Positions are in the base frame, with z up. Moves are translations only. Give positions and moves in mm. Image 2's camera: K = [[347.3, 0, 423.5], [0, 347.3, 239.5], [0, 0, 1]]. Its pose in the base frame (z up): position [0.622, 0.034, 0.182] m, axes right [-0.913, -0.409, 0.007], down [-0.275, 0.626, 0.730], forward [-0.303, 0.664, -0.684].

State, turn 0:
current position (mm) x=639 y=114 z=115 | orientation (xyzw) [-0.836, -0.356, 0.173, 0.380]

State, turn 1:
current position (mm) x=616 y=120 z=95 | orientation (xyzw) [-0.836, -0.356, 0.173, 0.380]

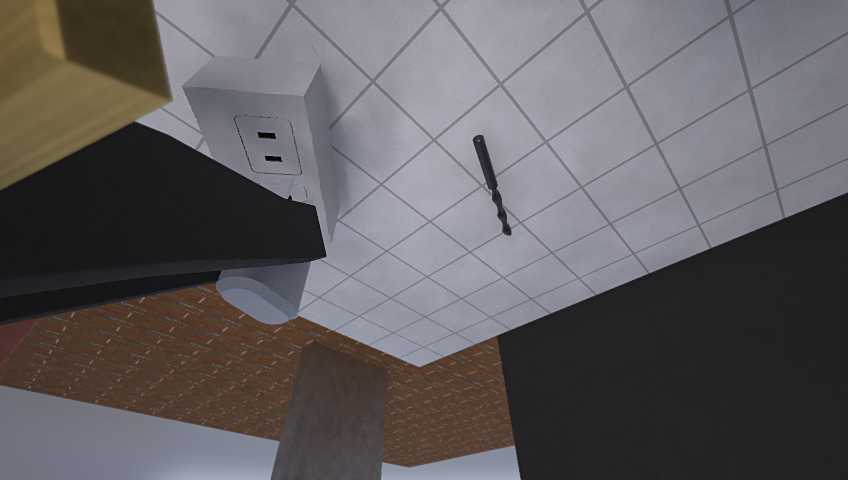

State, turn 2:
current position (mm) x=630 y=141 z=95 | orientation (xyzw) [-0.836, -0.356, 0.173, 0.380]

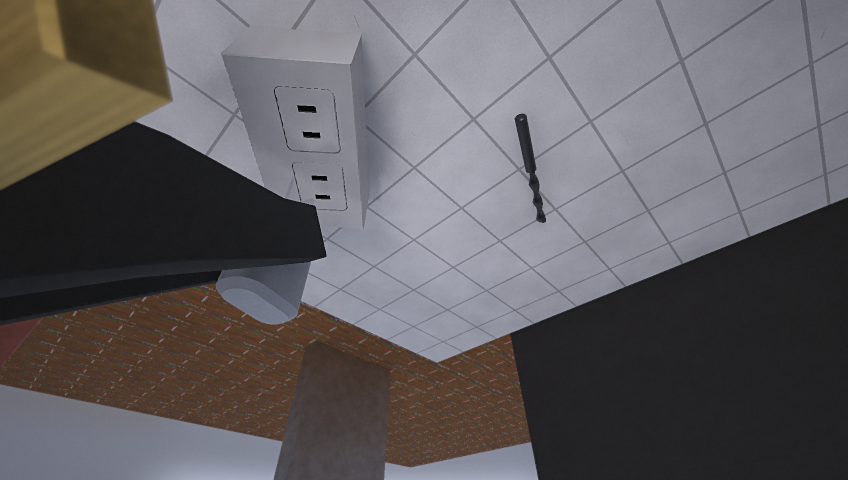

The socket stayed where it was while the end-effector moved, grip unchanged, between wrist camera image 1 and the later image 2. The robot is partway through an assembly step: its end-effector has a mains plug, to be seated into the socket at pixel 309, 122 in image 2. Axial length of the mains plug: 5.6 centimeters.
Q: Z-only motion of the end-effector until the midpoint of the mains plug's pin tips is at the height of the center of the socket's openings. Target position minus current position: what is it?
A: x=0 y=0 z=-32
